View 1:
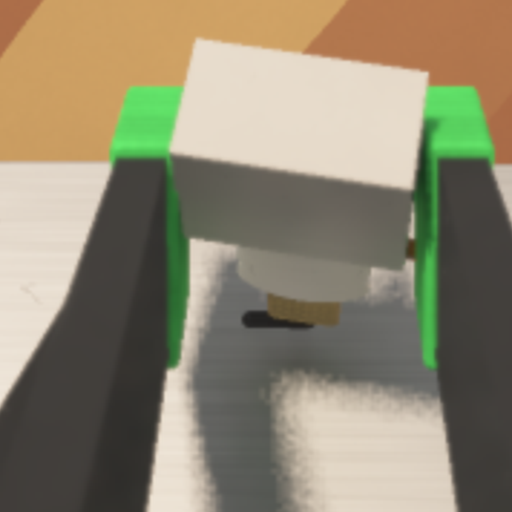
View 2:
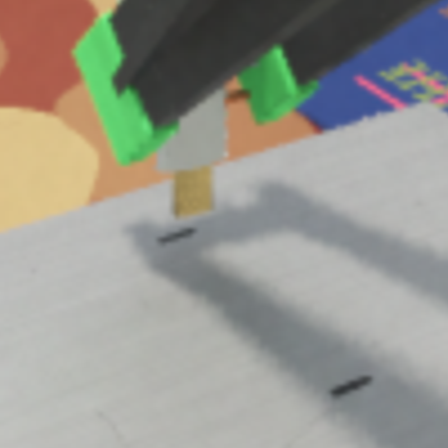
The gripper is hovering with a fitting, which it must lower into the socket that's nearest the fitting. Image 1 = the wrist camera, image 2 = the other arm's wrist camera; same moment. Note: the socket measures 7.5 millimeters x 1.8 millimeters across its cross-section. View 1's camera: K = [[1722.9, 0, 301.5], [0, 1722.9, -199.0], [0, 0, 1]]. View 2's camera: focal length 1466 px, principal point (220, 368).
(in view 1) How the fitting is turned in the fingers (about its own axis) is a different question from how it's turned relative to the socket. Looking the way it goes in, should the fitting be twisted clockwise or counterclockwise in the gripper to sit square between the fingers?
It should be twisted counterclockwise in the gripper.
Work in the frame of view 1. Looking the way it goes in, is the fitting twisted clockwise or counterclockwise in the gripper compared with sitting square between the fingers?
It's twisted clockwise in the gripper.
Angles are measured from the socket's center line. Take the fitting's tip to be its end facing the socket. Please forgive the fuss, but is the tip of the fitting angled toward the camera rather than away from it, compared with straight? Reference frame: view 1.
Yes
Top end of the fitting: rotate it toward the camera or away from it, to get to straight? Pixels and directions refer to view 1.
Toward
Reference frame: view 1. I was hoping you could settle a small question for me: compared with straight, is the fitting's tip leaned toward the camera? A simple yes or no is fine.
Yes
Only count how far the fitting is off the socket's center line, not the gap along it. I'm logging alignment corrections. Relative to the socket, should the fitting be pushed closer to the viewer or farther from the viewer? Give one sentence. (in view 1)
It should be pushed farther from the viewer.
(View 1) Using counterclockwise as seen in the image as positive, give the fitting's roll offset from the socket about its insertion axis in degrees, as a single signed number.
-9
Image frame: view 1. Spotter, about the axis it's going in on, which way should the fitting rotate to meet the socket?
Counterclockwise
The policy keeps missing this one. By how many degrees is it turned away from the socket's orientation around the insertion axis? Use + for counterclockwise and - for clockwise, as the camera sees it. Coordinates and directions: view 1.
-9°
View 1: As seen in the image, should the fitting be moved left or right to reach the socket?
Left
